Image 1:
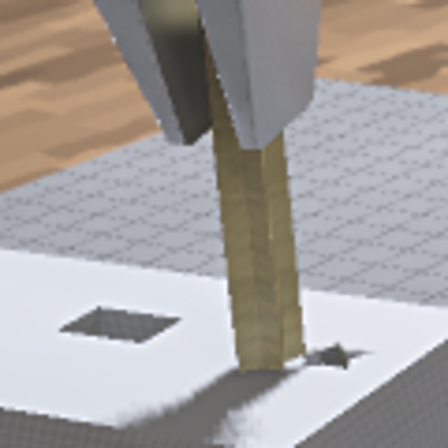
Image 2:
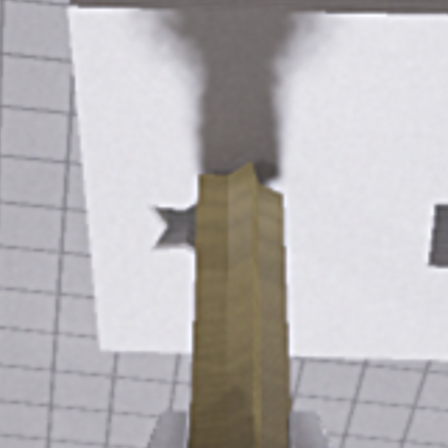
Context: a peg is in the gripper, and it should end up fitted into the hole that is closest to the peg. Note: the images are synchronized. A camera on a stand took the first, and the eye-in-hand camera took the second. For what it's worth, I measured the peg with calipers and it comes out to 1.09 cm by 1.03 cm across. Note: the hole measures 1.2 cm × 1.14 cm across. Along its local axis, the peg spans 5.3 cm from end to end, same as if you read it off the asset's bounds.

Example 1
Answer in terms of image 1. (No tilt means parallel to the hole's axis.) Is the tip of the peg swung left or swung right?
It's swung right.
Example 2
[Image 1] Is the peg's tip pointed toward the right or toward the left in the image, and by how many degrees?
Toward the right, 2°
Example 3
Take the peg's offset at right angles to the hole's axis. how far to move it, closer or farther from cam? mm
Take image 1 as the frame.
farther, 5 mm
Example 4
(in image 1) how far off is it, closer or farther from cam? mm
closer, 5 mm
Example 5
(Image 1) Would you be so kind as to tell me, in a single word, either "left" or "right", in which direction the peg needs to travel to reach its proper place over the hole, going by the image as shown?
right
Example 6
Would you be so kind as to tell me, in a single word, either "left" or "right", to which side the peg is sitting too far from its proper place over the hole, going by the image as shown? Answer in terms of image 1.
left
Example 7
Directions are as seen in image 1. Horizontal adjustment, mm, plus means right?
9 mm
